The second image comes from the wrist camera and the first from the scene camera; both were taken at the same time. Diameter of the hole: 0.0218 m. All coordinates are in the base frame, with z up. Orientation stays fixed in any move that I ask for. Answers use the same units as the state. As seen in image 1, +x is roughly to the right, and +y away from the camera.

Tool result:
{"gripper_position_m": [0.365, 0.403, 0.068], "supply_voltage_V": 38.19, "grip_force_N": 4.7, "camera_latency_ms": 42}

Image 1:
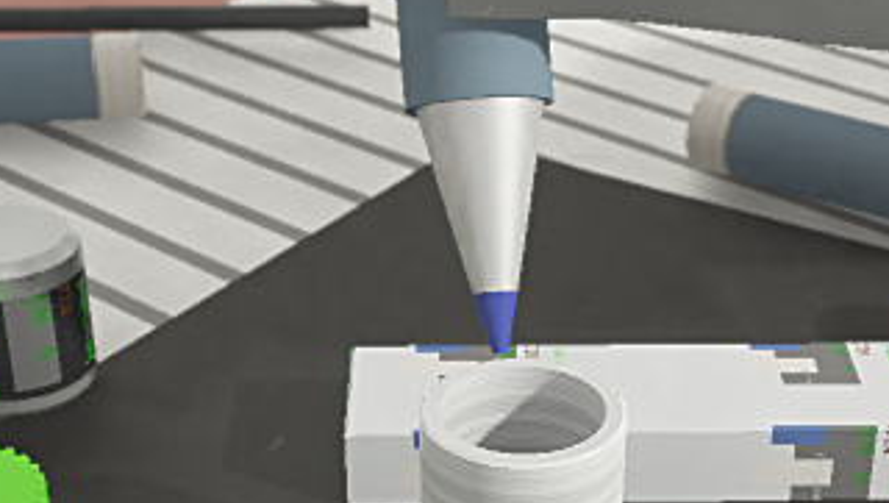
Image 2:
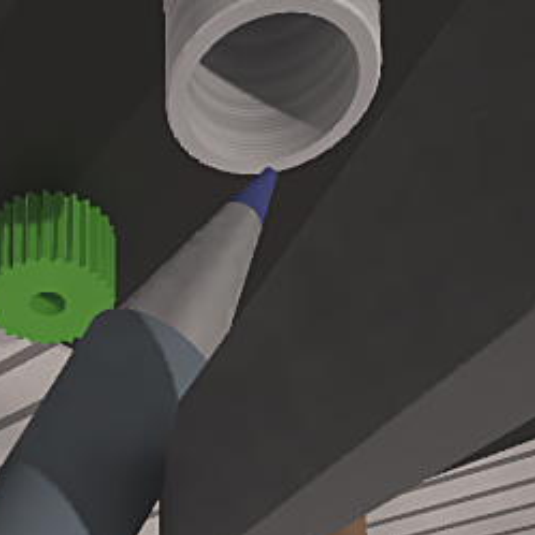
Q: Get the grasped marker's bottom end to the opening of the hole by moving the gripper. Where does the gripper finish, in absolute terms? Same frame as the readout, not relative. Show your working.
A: Now at [0.365, 0.403, 0.068]
Move by [0.003, 0.001, -0.009]
x: 0.365 + 0.003 = 0.368
y: 0.403 + 0.001 = 0.404
z: 0.068 - 0.009 = 0.059
Answer: [0.368, 0.404, 0.059]
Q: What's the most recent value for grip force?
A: 4.7 N
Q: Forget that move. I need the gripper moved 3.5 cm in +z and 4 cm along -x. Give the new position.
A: [0.325, 0.403, 0.103]
